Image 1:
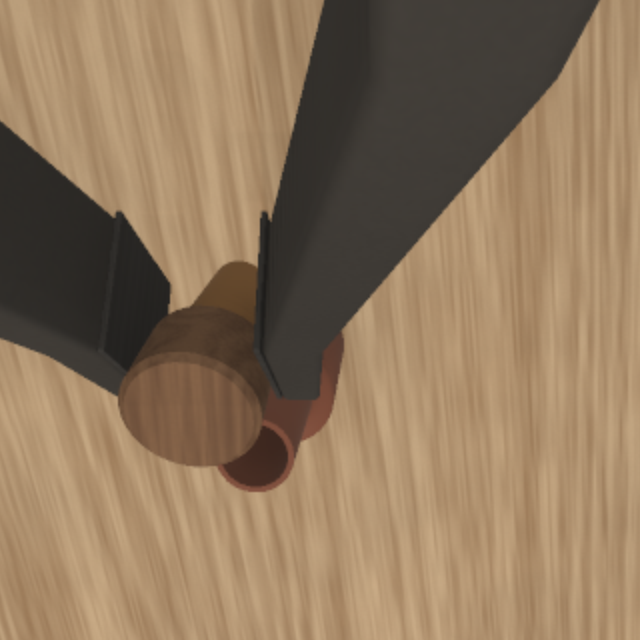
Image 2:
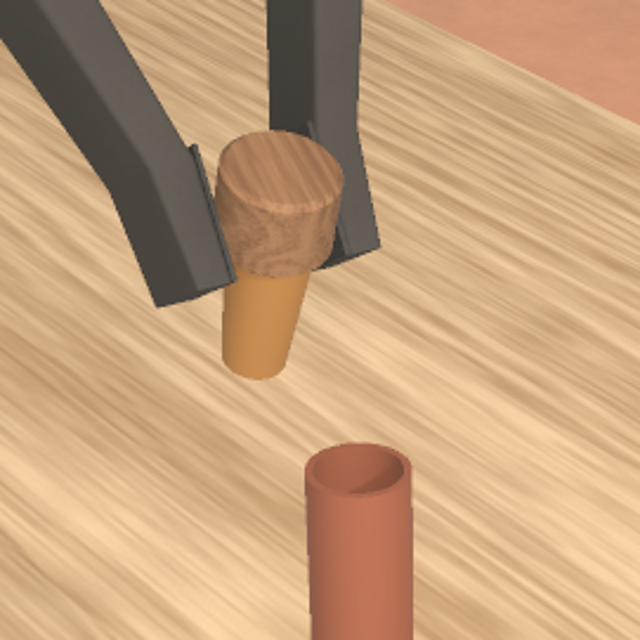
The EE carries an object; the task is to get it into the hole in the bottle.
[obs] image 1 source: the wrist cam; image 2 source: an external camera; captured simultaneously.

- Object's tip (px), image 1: [241, 287]
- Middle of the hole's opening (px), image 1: [254, 455]
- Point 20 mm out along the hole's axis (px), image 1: [234, 495]
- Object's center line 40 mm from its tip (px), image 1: [193, 407]
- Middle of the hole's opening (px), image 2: [358, 469]
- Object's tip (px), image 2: [254, 357]
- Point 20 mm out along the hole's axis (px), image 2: [355, 360]
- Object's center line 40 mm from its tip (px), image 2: [280, 178]
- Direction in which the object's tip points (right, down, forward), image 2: [-0.27, 0.64, 0.72]
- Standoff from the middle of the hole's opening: 3.5 mm
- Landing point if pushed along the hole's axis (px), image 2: [254, 375]
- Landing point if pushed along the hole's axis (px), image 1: [245, 285]

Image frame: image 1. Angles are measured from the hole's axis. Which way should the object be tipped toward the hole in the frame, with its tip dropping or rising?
dropping

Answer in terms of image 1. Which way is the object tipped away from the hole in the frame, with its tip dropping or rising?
rising

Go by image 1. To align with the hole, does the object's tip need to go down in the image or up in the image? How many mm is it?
Down, 36.2 mm

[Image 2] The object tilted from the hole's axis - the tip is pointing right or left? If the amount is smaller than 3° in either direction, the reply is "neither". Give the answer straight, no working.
Left

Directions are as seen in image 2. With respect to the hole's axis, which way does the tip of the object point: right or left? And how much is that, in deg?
Left, 8°
